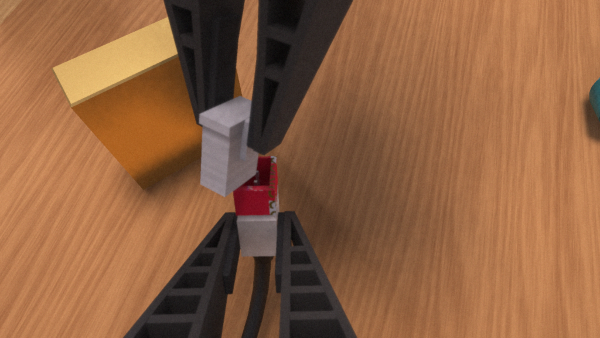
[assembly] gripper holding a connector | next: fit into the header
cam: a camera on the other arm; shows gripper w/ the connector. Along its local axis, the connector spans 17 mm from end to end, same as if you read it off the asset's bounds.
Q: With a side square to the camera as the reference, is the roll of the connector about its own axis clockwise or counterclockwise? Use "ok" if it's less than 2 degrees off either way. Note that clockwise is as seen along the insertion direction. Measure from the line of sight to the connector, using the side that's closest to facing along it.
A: clockwise
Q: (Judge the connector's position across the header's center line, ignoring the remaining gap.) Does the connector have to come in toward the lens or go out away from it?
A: out
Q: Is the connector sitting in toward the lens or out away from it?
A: in
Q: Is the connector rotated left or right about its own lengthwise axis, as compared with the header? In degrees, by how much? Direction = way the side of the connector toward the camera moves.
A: left, 30 degrees
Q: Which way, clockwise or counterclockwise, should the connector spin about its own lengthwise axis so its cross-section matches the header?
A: counterclockwise
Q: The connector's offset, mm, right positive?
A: -6 mm
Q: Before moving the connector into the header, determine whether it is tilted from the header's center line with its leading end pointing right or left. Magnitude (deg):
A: left, 10 degrees
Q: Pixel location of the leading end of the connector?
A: (228, 180)
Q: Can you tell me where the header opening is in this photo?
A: (255, 171)
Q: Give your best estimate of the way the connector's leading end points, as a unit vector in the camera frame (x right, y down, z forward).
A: [-0.17, 0.82, 0.55]
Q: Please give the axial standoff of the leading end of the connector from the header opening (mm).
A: 3 mm
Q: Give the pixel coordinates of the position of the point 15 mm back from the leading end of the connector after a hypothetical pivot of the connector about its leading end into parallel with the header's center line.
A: (220, 120)
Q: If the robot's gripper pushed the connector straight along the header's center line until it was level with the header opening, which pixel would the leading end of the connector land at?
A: (230, 190)
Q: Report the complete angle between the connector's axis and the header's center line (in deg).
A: 11 degrees
